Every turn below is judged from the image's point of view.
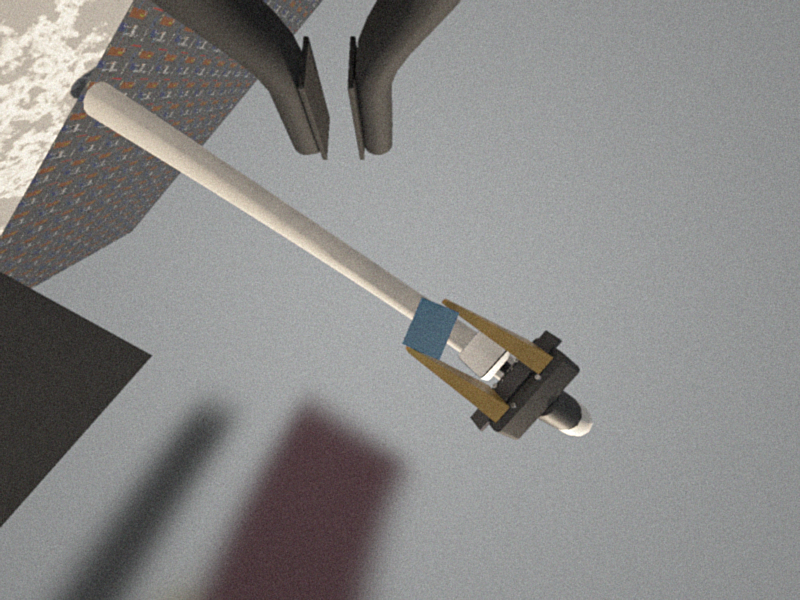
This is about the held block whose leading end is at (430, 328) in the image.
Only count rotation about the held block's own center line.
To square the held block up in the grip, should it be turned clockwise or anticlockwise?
clockwise

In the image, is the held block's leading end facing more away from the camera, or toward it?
toward

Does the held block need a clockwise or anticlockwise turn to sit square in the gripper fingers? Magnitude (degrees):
16° clockwise
